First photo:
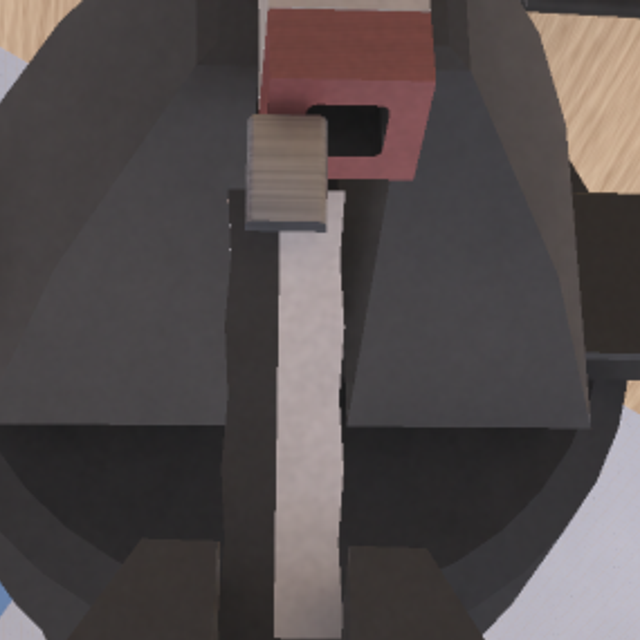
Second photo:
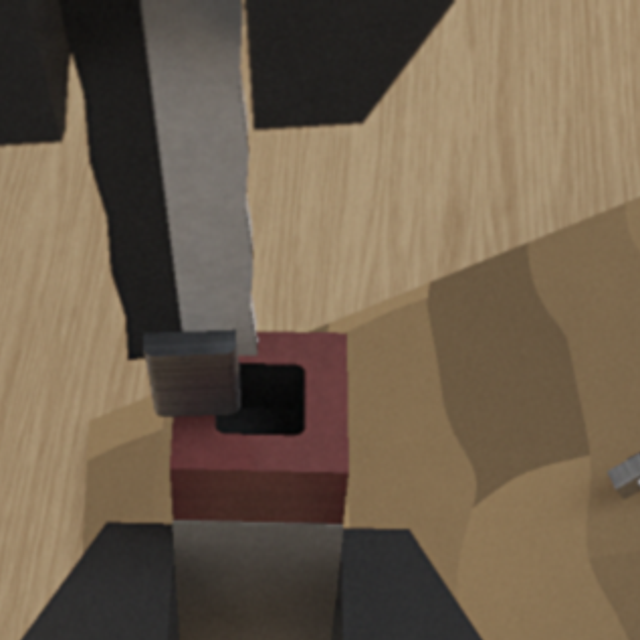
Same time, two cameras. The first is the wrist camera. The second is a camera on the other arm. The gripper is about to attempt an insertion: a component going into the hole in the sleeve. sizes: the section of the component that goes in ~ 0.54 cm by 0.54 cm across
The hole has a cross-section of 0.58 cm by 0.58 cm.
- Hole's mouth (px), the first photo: (345, 131)
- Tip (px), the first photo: (287, 133)
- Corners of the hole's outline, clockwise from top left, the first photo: (307, 104), (391, 106), (381, 157), (300, 155)
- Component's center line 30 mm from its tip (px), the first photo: (280, 554)
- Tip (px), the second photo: (196, 379)
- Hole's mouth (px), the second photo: (260, 398)
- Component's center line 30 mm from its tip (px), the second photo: (160, 64)
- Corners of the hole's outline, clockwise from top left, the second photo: (217, 361), (306, 363), (306, 436), (214, 434)
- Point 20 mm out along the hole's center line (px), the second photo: (266, 169)
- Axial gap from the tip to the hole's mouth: 1 mm
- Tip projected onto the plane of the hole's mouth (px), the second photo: (196, 387)
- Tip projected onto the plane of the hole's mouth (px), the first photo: (286, 123)

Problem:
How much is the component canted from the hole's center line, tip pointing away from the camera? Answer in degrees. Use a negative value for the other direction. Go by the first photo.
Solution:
-9

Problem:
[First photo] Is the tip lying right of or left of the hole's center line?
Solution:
Left

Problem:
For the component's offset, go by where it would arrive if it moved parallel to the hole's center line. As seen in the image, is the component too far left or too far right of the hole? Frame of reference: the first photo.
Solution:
Too far left

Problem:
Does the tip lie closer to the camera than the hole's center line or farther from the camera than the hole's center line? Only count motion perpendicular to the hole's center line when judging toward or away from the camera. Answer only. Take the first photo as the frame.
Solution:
Closer

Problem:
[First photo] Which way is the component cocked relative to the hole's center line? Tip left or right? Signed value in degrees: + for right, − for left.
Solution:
+3

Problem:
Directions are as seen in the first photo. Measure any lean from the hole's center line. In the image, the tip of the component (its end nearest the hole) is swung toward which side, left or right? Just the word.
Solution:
right

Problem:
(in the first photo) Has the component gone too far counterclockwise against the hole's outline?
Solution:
Yes

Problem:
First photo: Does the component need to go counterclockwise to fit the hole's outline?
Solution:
No

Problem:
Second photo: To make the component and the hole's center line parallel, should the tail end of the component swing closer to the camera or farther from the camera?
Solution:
Farther

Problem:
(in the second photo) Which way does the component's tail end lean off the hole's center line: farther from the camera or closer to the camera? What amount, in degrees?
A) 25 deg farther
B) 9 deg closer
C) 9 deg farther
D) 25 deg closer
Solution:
B

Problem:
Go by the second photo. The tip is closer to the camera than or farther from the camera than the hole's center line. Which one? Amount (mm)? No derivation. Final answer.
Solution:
Farther, 1 mm

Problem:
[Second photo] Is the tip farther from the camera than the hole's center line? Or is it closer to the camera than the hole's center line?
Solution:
Farther
